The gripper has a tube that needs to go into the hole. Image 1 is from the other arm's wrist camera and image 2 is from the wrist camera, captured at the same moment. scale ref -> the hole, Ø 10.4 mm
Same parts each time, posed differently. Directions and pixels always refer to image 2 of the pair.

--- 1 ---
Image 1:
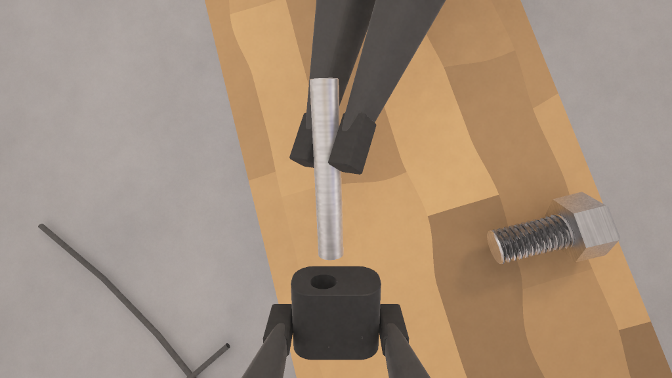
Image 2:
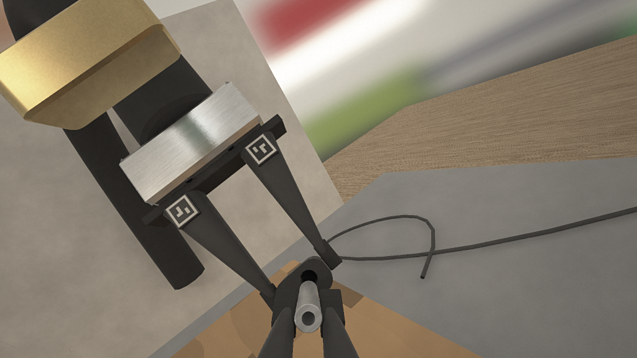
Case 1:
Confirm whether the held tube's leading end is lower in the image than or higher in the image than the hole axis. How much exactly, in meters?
0.0047 m lower
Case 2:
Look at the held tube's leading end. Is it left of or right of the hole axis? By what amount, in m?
0.0002 m right
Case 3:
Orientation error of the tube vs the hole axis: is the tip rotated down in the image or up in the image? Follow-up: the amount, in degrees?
0.4 degrees down
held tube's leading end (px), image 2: [308, 289]

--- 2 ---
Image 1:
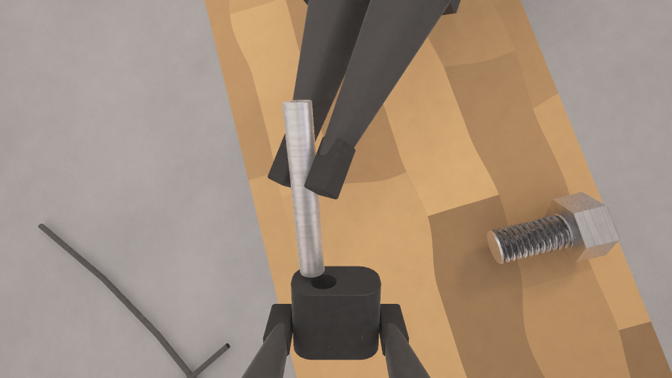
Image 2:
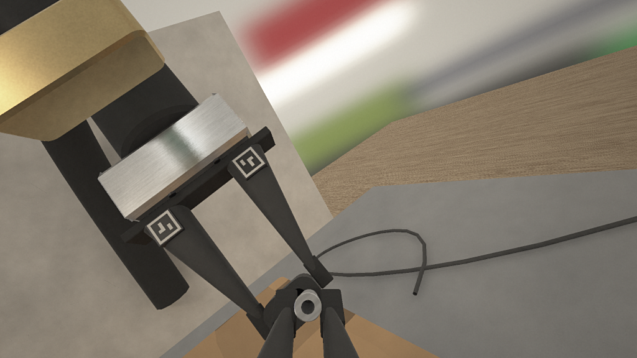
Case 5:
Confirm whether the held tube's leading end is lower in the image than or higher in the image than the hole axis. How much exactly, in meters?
0.0001 m higher
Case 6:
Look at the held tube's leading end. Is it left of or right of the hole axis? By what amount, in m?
0.0058 m right
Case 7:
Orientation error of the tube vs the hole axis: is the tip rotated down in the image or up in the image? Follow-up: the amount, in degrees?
5.2 degrees down
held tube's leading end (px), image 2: [308, 298]

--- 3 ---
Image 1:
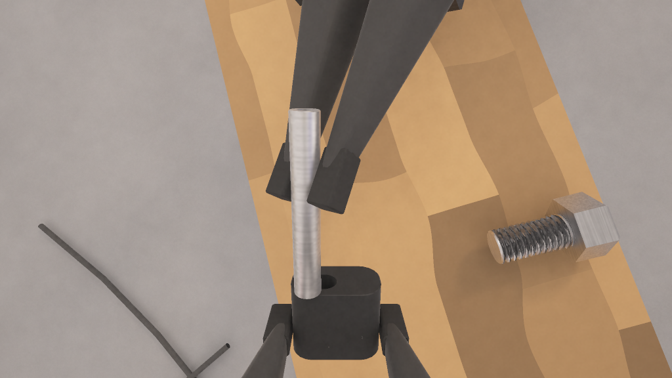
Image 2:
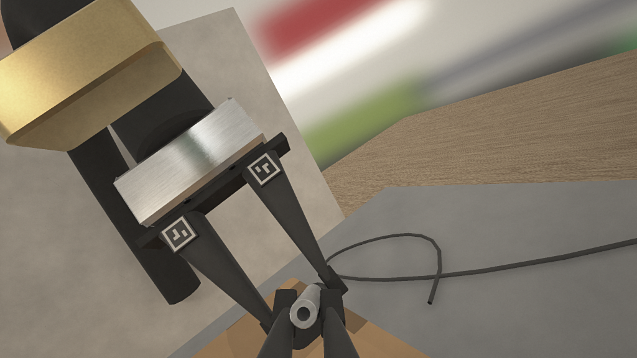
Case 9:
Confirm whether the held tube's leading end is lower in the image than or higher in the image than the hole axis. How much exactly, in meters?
0.0087 m higher
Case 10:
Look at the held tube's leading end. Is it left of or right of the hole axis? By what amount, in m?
0.0001 m right
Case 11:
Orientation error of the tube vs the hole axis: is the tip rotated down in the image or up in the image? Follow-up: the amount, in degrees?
1.7 degrees down
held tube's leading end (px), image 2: [313, 293]

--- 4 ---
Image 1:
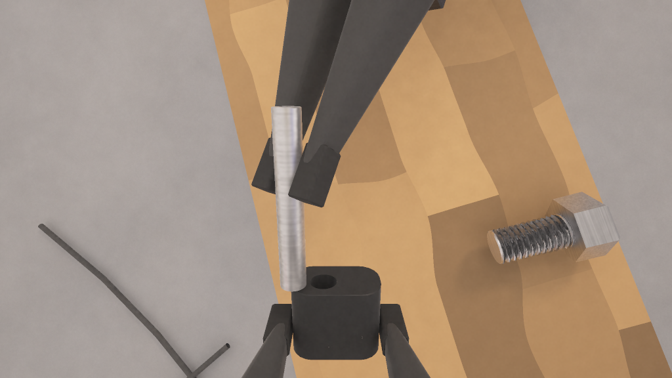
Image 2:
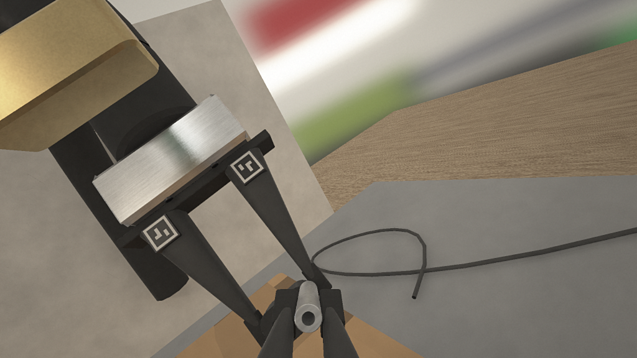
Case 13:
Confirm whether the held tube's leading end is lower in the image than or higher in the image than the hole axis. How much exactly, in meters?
0.0096 m higher
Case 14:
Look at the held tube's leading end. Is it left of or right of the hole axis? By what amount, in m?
0.0066 m right
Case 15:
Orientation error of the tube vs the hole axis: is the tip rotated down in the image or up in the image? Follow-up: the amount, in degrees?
0.0 degrees
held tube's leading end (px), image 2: [308, 289]

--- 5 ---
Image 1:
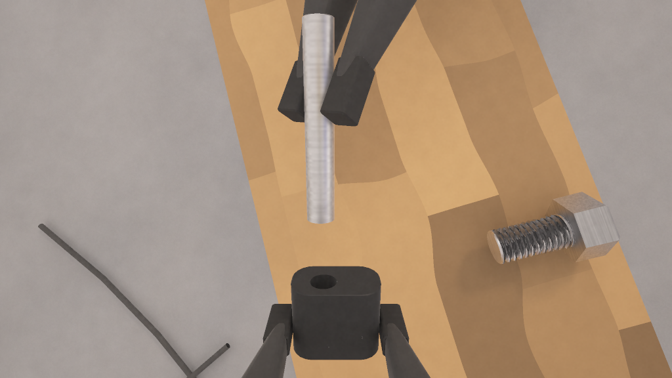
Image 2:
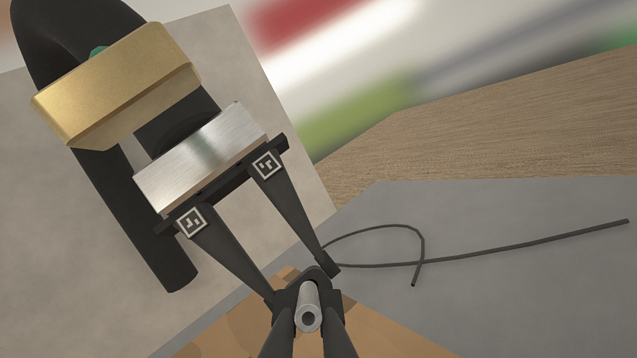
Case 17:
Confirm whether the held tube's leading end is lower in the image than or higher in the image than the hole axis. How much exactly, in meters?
0.0025 m higher
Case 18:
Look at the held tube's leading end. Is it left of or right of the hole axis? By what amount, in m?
0.0013 m left
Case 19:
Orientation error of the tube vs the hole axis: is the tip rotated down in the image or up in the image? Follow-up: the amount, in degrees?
0.0 degrees
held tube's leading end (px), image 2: [308, 289]

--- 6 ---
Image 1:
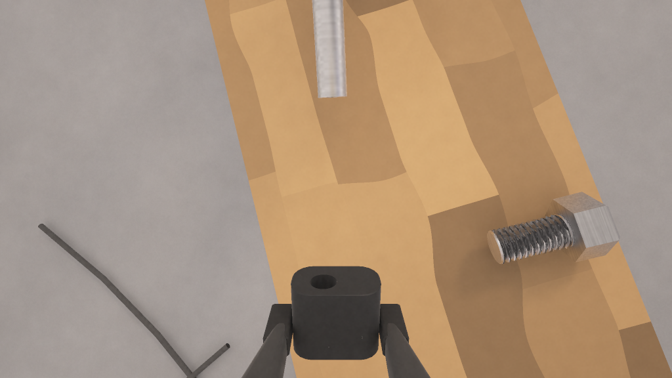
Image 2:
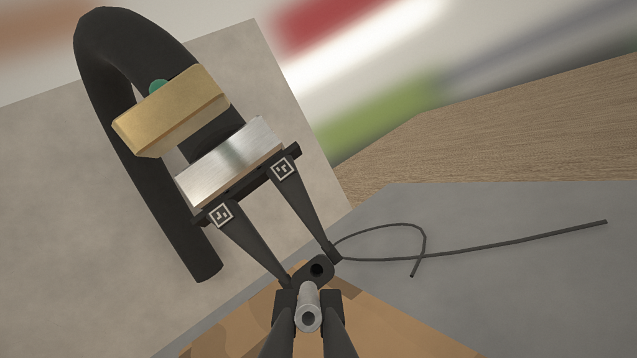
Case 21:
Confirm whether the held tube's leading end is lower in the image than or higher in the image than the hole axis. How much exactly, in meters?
0.0044 m lower
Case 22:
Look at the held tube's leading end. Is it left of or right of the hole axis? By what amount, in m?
0.0013 m left
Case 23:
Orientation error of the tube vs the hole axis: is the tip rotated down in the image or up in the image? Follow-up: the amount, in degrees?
0.3 degrees up
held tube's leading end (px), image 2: [308, 289]
